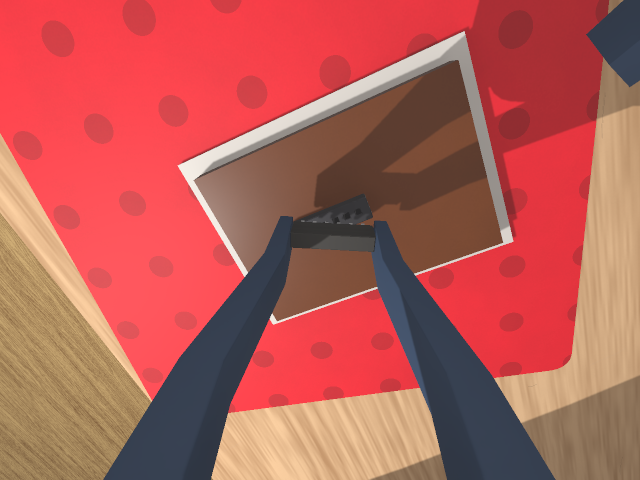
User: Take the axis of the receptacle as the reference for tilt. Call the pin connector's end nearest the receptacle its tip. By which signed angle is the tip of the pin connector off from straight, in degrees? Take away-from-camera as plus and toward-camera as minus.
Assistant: +2.2°
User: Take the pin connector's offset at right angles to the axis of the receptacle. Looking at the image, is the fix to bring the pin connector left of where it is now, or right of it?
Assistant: The fix is to bring it left.
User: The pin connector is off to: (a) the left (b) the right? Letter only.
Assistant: b
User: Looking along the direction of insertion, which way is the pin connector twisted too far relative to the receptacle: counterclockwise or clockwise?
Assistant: clockwise
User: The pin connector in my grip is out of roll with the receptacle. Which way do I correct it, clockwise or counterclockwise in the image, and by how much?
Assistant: Counterclockwise, by 25.9°.
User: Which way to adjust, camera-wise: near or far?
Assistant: Far.
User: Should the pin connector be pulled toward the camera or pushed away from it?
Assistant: pushed
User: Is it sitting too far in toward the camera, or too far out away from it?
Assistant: Too far in toward the camera
